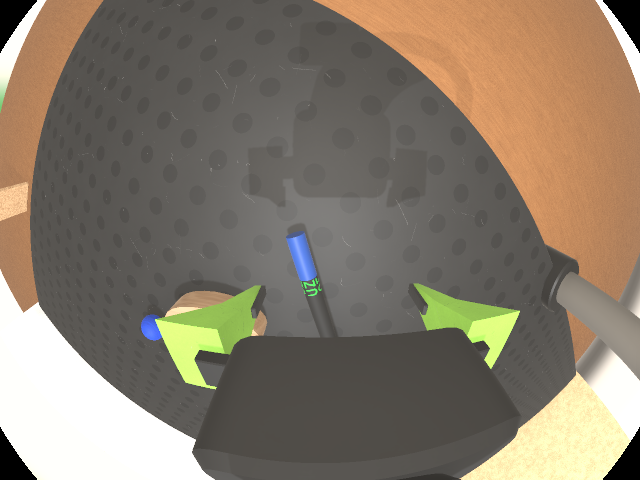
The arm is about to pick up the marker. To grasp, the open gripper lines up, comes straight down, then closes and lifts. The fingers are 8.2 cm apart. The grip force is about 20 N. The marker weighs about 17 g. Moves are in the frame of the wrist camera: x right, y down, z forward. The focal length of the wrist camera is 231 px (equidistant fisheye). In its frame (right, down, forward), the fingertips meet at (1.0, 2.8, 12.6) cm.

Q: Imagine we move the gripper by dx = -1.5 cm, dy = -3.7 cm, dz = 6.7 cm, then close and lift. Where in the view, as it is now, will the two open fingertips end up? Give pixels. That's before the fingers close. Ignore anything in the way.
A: (266, 229) and (363, 229)

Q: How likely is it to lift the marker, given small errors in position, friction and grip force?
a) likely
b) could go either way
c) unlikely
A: c

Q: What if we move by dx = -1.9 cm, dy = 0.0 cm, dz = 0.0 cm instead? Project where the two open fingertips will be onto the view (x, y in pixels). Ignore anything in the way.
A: (235, 288) and (378, 289)

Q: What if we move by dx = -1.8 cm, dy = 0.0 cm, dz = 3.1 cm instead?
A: (251, 279) and (368, 280)

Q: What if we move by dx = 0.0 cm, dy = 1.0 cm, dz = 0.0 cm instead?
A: (266, 307) and (407, 304)
